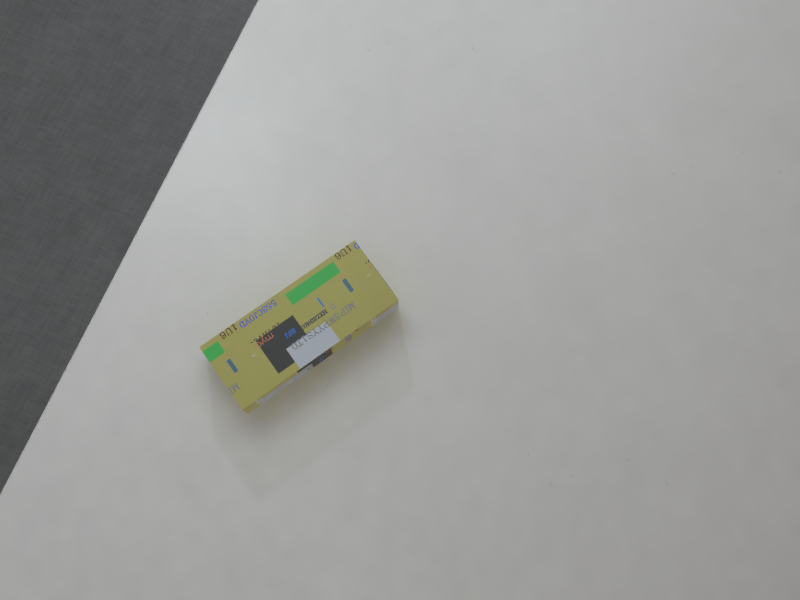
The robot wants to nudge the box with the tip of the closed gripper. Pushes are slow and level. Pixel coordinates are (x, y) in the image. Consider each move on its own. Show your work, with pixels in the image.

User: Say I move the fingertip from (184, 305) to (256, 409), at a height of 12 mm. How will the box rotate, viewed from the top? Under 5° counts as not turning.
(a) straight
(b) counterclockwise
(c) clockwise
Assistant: Center of mass: (301, 326)
Looking along the push, its line passes 66 mm right of the center of mass.
Pushing on the right turns it counterclockwise.
Answer: b

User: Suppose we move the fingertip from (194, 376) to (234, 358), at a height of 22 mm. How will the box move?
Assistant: Center of mass: (301, 326)
Looking along the push, its line passes 2 mm right of the center of mass.
That leaves almost no lever to turn it.
Answer: It slides along with almost no turn.
